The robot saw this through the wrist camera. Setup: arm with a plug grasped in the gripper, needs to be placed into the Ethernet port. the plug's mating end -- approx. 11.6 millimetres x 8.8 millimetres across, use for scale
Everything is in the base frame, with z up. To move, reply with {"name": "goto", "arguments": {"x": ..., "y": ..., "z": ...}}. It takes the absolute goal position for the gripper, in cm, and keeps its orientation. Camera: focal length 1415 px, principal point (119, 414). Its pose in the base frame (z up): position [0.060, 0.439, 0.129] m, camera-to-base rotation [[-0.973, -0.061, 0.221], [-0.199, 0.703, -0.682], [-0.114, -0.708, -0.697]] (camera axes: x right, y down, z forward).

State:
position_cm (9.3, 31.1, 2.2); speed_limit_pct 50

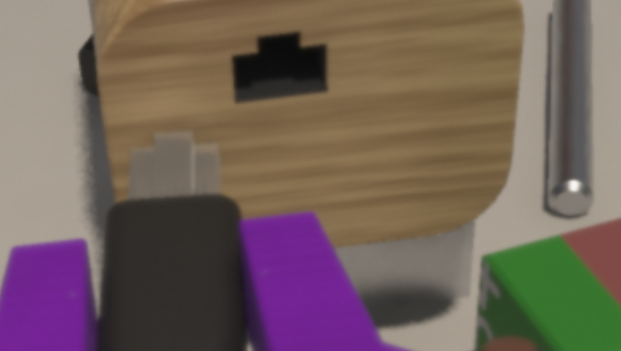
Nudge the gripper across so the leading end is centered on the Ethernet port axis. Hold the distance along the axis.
{"name": "goto", "arguments": {"x": 7.9, "y": 30.7, "z": 3.3}}
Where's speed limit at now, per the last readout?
50%
